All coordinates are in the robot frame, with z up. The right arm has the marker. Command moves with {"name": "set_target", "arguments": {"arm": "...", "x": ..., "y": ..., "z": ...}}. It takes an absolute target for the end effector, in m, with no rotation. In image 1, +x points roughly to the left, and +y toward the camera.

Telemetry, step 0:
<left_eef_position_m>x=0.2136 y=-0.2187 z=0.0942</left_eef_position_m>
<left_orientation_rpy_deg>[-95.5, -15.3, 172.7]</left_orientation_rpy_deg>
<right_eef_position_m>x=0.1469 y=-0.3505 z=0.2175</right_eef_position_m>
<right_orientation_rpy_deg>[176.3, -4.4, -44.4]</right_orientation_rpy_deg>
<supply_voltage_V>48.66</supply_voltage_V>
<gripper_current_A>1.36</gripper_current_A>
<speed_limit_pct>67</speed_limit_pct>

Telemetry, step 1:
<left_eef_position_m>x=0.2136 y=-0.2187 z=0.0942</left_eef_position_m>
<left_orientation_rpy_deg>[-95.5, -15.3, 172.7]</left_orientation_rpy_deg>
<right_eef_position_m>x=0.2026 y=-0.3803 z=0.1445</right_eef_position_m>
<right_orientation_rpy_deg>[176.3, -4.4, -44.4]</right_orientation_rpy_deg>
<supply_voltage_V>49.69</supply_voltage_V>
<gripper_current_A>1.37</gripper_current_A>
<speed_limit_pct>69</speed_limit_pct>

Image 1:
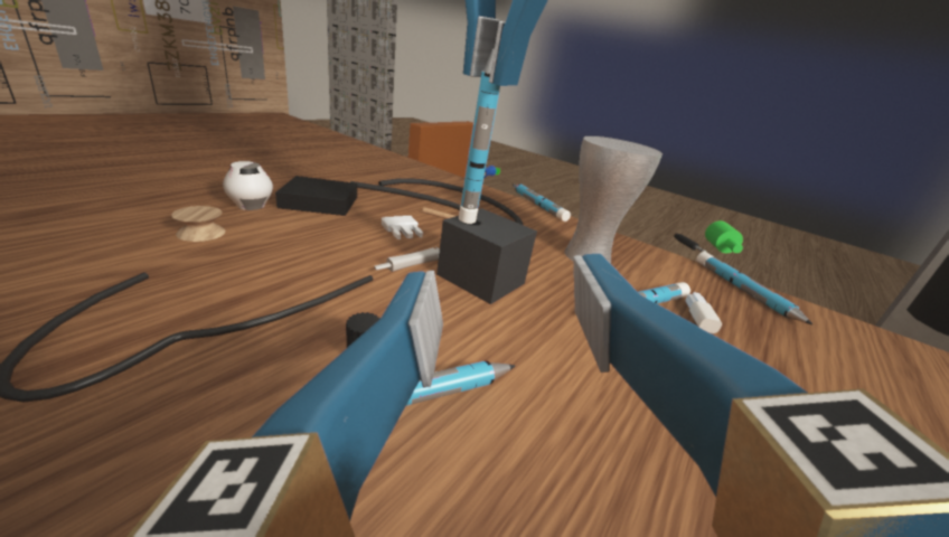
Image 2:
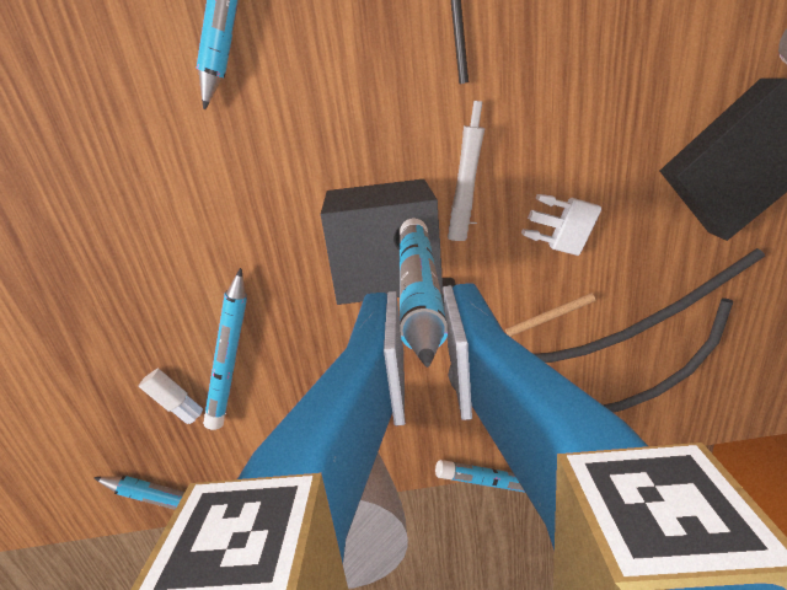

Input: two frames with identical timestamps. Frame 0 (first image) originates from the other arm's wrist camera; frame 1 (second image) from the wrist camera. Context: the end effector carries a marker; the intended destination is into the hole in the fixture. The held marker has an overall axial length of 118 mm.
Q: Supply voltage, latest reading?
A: 49.69 V

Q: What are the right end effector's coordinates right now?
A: x=0.2026 y=-0.3803 z=0.1445

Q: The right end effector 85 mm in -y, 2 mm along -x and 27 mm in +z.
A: {"name": "set_target", "arguments": {"arm": "right", "x": 0.2006, "y": -0.4653, "z": 0.1715}}

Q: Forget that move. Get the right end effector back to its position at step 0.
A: {"name": "set_target", "arguments": {"arm": "right", "x": 0.1469, "y": -0.3505, "z": 0.2175}}
